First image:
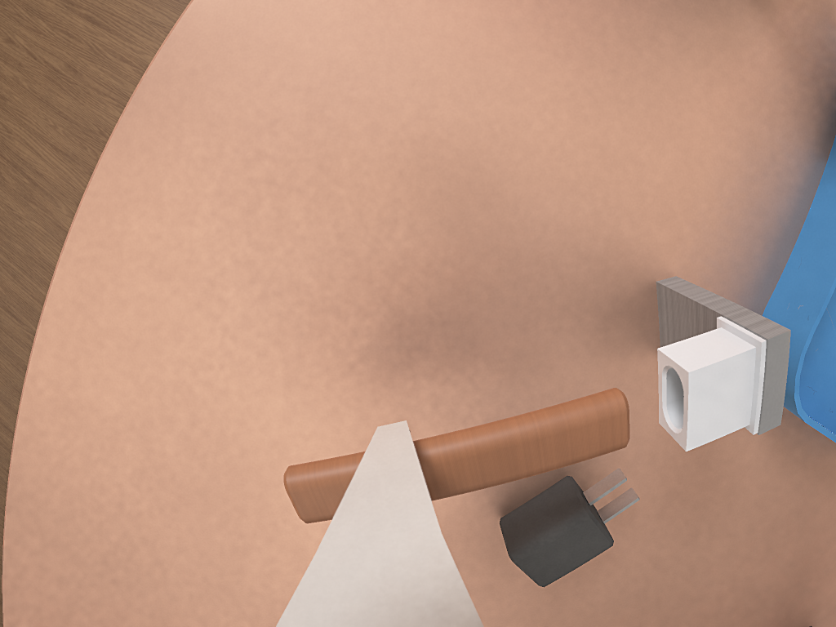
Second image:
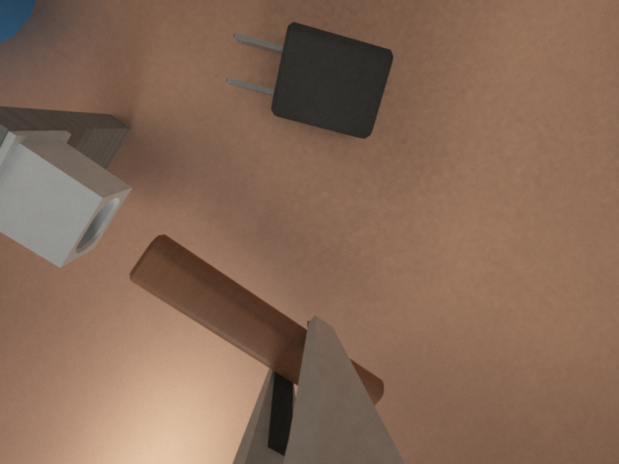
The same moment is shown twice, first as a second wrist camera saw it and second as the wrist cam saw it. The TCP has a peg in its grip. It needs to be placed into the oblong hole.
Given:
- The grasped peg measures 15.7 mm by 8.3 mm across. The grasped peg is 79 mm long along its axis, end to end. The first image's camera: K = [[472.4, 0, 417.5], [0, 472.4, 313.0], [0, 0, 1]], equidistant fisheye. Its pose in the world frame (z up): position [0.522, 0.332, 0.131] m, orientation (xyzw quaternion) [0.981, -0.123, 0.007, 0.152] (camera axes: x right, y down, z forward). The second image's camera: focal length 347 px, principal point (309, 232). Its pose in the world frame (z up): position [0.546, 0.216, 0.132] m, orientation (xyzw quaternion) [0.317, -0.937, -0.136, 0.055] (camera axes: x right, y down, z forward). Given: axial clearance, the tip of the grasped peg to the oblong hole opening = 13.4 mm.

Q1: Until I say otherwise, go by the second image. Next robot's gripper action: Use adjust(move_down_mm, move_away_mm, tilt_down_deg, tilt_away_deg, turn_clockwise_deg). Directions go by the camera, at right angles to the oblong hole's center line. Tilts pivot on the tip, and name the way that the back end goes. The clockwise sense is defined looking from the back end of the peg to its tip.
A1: adjust(0.1, 0.0, 0, 0, 0)

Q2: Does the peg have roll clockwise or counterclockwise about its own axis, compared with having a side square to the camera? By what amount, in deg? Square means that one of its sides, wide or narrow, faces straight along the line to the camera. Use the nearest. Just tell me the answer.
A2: 31° counterclockwise
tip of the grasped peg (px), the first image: (624, 416)
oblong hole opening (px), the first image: (672, 400)
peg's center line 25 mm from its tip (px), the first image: (522, 446)
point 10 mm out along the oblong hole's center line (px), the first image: (636, 412)
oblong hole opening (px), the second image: (98, 225)
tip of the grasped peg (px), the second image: (144, 255)
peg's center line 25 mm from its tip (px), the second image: (223, 306)
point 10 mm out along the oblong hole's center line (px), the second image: (132, 247)
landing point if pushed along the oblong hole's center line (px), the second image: (98, 225)
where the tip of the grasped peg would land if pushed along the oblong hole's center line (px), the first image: (672, 400)
